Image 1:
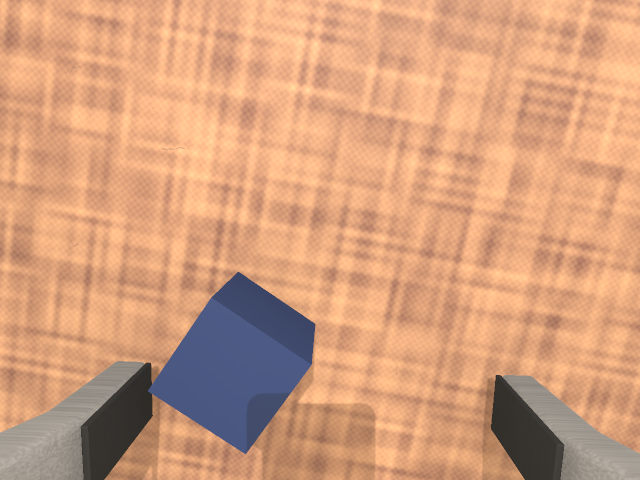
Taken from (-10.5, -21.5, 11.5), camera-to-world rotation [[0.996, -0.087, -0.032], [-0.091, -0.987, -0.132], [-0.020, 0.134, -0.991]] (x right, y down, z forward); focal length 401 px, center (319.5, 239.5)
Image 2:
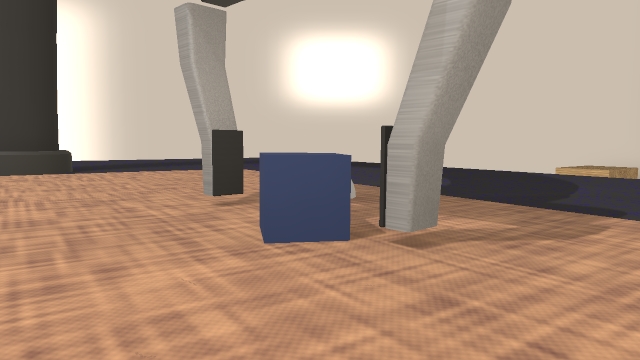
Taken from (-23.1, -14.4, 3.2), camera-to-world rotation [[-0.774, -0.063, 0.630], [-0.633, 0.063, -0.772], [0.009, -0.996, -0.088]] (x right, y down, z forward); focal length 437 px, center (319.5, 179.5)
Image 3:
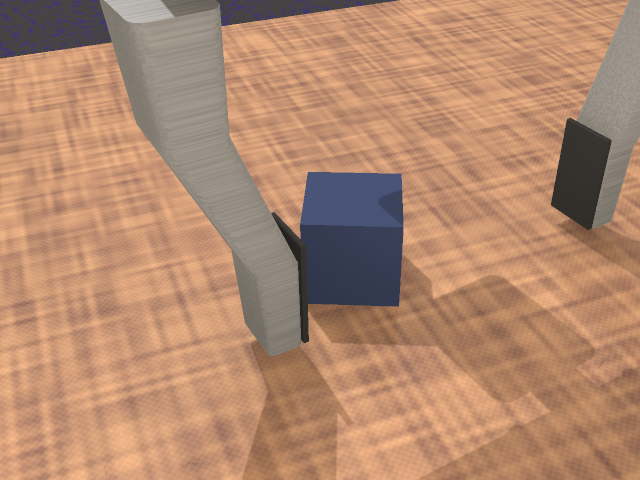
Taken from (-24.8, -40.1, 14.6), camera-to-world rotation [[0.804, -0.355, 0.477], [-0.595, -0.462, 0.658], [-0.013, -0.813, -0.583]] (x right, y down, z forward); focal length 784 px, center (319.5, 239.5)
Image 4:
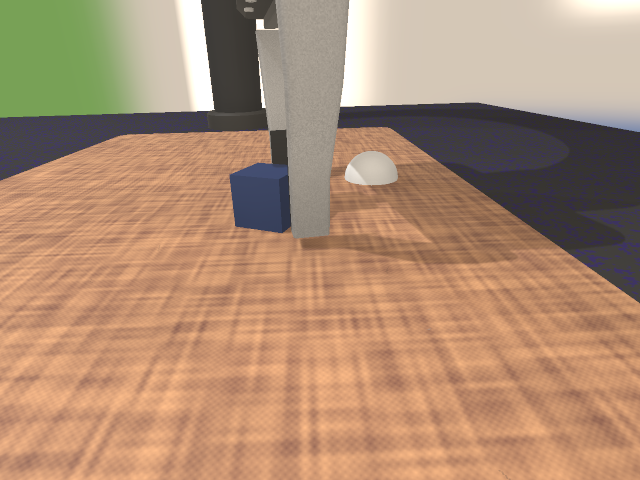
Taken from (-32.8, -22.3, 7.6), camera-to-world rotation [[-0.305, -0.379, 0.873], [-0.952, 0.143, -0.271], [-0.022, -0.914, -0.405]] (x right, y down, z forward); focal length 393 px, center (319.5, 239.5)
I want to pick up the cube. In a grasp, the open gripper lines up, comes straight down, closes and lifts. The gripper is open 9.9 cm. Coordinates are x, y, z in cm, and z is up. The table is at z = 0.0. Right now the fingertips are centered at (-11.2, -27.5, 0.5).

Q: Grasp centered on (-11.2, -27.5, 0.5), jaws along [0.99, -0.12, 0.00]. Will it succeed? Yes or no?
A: No
